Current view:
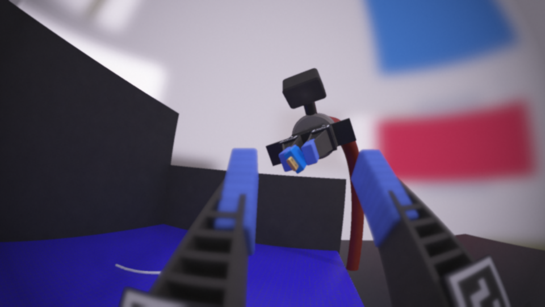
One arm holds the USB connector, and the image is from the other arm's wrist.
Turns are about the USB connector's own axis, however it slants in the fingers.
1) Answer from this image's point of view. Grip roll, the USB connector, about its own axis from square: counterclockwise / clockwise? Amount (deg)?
counterclockwise, 17°
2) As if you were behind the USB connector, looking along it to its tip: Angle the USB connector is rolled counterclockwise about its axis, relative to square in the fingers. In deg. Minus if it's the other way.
-17
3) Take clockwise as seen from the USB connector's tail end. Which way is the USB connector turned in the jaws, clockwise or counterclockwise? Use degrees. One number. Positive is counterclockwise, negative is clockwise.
-17
